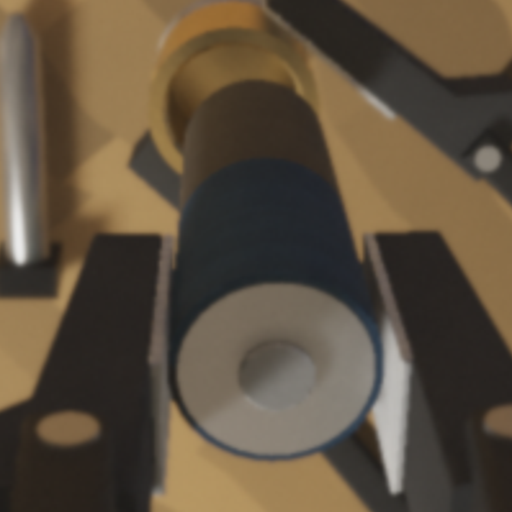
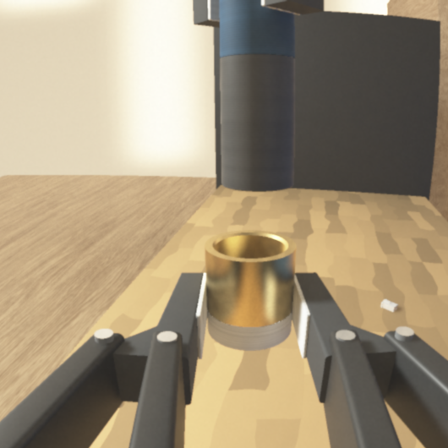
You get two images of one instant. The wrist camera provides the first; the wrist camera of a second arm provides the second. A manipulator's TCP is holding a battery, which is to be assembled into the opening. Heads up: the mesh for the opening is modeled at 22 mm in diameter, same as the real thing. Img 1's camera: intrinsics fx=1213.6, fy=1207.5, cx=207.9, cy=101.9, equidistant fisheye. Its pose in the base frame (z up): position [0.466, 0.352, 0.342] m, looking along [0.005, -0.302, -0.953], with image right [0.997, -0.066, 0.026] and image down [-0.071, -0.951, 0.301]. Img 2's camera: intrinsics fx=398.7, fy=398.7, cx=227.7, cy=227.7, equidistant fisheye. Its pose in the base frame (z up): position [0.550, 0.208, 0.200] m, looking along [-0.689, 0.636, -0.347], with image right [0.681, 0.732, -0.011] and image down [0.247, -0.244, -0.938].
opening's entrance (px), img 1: [234, 111]
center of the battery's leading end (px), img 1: [254, 146]
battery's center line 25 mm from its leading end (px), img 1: [260, 205]
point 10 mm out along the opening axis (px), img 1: [235, 128]
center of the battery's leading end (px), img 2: [257, 184]
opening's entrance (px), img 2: [250, 244]
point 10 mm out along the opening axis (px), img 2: [250, 213]
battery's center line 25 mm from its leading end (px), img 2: [257, 98]
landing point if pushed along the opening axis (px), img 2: [257, 246]
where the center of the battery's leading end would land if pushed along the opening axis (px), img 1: [251, 110]

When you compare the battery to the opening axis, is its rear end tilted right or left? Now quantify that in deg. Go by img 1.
0°

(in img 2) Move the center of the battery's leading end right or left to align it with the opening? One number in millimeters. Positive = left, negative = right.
2.0

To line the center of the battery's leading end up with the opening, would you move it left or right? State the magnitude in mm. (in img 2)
2.0 mm left
